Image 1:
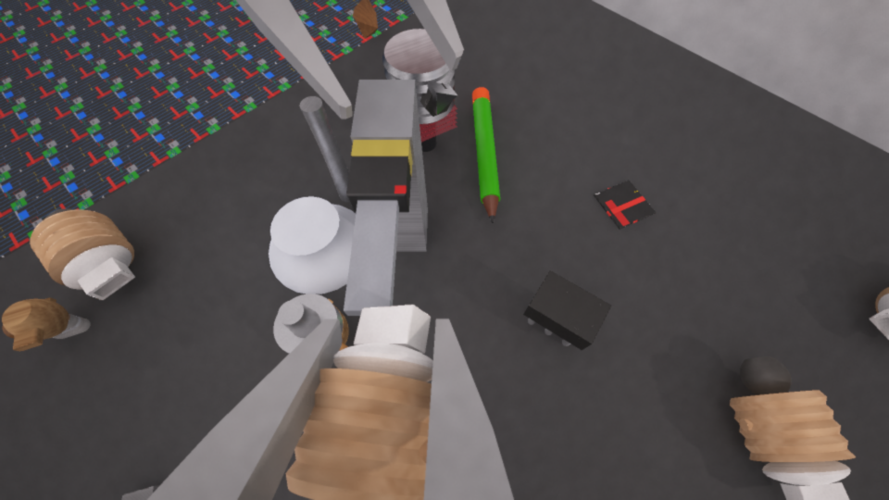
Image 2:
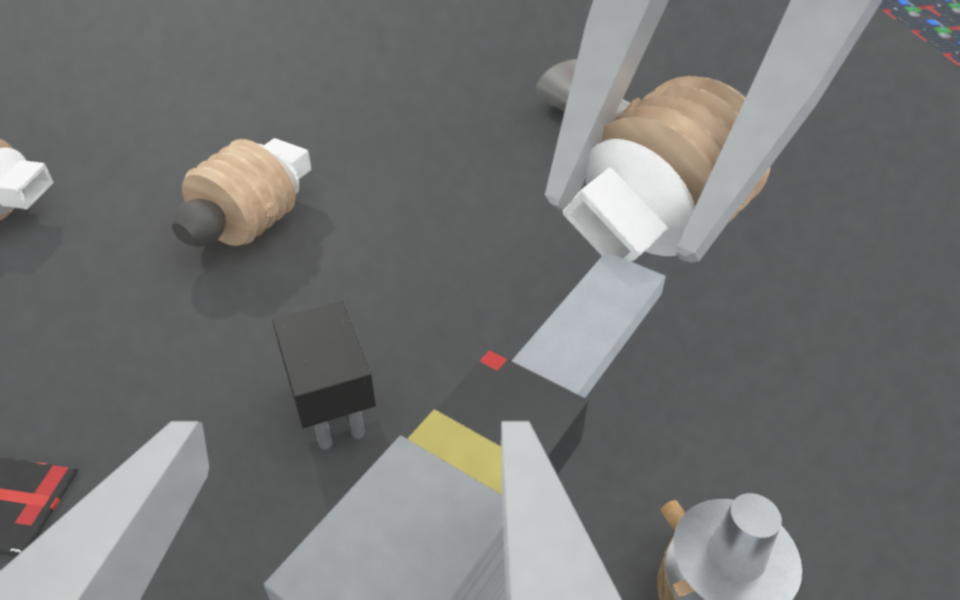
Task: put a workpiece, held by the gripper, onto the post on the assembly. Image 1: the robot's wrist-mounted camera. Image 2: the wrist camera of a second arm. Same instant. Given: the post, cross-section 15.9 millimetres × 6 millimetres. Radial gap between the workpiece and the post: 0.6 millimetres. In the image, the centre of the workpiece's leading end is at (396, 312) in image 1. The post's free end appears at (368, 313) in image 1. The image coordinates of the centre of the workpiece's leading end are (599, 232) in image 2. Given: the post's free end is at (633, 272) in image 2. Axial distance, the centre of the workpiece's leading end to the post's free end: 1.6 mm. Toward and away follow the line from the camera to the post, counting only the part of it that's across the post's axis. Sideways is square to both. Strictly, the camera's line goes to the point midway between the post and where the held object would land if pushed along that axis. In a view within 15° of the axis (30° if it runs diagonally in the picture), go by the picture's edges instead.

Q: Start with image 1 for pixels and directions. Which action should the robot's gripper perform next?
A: Tilt the workpiece's tail end 7.5° right, pivoting on its leading end. Turn it 27.8° clockwise, as seen from its tail end. Shift the workpiece 9.6 mm left and 8.4 mm to the far side. Then guide it straight on.
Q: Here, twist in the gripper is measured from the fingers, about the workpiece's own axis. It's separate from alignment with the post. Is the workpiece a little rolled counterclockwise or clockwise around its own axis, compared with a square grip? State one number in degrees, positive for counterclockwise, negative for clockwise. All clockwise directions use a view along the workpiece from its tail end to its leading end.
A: 27.7
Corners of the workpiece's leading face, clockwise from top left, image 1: (361, 307), (413, 304), (431, 316), (381, 319)
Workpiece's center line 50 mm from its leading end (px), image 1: (361, 484)
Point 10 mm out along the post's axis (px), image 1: (365, 341)
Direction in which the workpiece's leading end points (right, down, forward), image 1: [0.13, -0.88, 0.45]
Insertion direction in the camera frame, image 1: [0.00, -0.90, 0.43]
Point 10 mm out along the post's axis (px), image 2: (651, 251)
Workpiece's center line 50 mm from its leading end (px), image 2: (703, 144)
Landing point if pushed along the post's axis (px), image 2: (596, 236)
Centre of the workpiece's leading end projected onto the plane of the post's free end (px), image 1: (396, 307)
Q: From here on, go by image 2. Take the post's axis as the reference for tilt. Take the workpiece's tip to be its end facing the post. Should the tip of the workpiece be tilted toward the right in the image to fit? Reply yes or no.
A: yes
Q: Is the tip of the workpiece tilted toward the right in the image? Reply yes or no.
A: no
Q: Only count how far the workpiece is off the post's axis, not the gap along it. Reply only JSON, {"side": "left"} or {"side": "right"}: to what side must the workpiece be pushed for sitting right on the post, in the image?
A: {"side": "right"}
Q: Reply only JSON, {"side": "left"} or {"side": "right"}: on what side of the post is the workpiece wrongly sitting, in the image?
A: {"side": "left"}
